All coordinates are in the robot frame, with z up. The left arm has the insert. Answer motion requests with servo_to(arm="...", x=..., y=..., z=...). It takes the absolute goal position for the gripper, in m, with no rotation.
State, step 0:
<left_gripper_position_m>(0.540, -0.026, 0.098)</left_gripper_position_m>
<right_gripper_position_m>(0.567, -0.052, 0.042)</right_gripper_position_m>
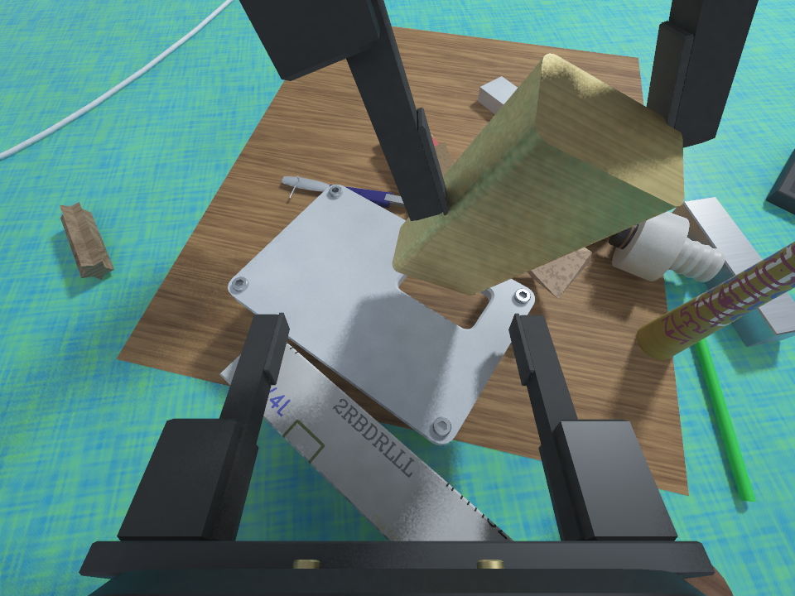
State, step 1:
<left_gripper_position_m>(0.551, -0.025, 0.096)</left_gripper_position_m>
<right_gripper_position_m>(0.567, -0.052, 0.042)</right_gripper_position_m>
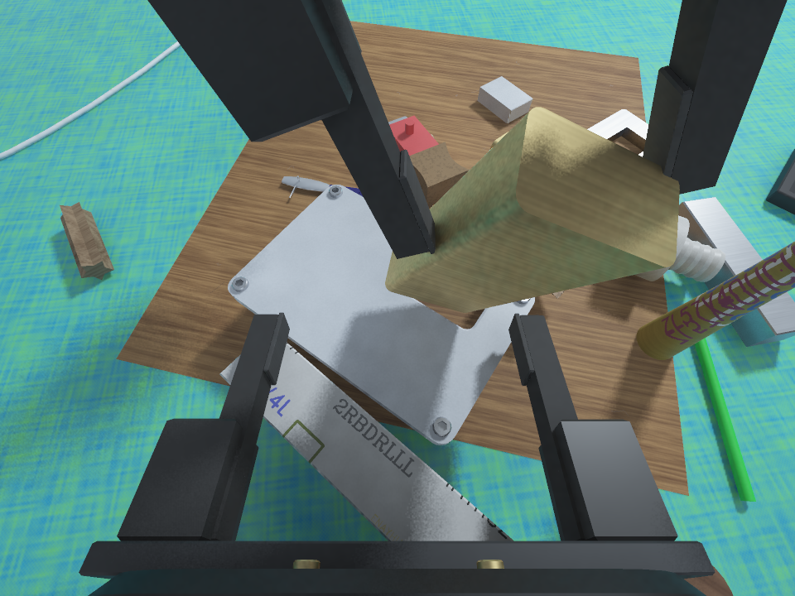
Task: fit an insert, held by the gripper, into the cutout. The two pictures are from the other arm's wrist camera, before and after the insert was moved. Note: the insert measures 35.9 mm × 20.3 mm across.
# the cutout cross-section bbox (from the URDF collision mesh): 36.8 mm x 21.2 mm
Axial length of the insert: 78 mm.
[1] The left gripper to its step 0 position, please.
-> servo_to(arm="left", x=0.540, y=-0.026, z=0.098)
